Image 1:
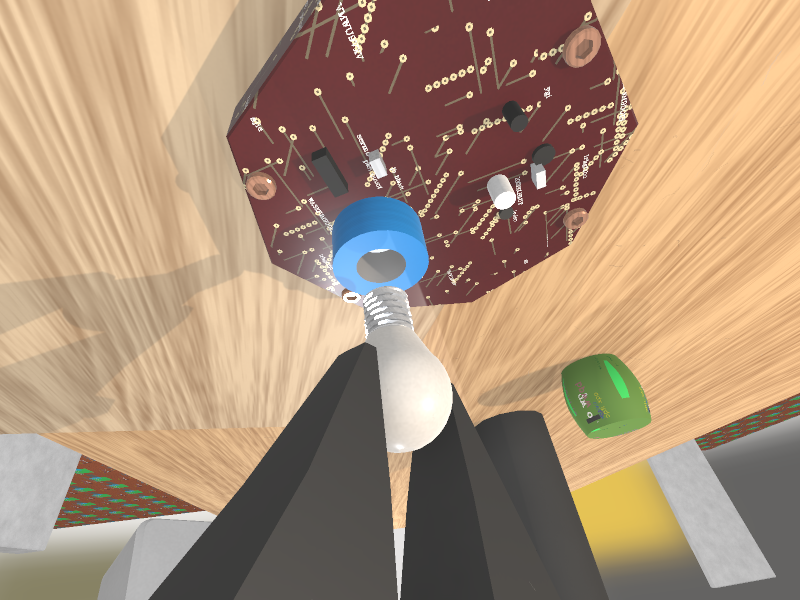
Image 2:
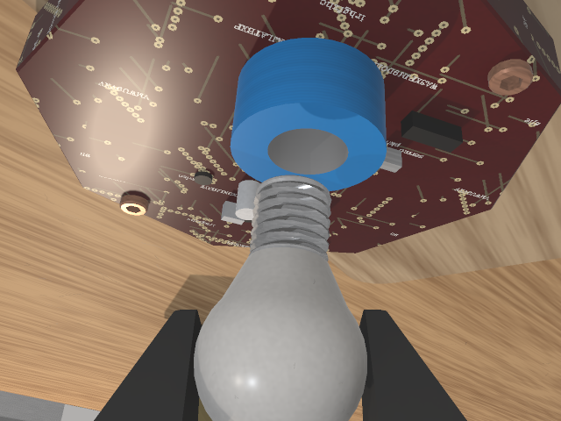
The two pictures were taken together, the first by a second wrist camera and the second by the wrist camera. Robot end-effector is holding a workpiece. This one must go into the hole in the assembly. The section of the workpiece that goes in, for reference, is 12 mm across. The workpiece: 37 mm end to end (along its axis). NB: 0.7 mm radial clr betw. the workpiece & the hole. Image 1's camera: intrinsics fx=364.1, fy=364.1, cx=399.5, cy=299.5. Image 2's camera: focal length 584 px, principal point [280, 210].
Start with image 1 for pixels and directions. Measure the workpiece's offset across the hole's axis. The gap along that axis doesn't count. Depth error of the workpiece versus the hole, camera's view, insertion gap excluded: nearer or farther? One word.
farther
